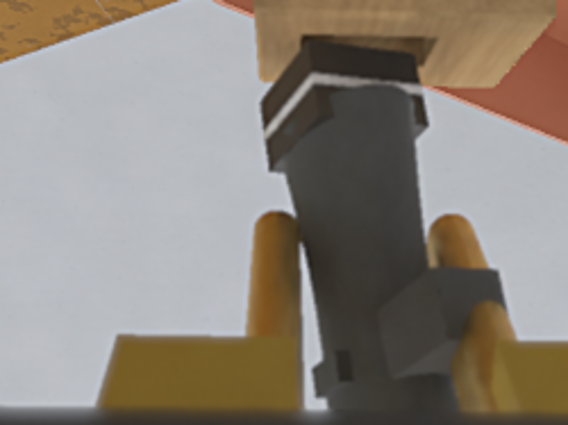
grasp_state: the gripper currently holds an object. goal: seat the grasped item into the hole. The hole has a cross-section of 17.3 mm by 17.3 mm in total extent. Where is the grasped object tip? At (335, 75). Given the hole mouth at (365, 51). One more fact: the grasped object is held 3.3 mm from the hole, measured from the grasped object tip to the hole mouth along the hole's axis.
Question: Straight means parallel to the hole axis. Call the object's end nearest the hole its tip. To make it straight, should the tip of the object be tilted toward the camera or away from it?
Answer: The tip should be tilted 18° toward the camera.
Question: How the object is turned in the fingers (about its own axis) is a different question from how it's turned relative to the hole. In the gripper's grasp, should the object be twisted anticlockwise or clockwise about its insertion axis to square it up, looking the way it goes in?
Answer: Anticlockwise
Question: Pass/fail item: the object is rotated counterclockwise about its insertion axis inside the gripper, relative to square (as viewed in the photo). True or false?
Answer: False
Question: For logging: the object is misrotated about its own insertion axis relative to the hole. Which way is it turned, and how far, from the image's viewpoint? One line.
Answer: clockwise 24 degrees
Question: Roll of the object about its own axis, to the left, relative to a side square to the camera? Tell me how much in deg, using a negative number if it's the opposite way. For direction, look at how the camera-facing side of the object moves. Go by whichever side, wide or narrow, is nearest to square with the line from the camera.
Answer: -30
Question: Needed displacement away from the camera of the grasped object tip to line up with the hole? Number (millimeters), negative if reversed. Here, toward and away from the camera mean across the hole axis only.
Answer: 0.1
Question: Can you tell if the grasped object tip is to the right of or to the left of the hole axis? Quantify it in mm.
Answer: 3.9 mm left
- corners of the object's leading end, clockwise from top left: (307, 39), (410, 52), (359, 107), (262, 97)
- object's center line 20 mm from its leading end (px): (358, 213)
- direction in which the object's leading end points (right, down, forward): [-0.14, -0.89, 0.44]
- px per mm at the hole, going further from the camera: 1.7
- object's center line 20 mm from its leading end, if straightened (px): (333, 227)
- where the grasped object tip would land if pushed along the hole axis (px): (335, 50)
